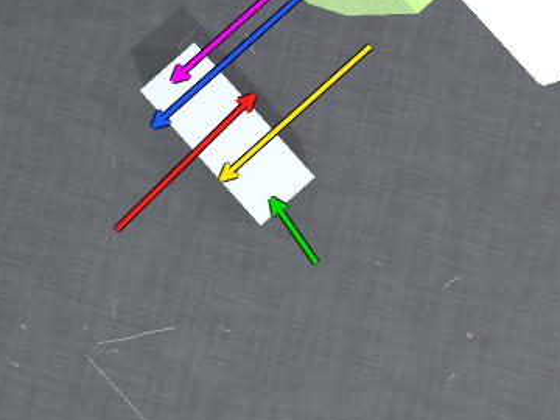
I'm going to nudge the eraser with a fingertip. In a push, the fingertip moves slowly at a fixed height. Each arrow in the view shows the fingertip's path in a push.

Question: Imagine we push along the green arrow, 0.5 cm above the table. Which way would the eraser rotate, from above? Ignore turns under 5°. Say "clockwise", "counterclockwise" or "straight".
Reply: straight
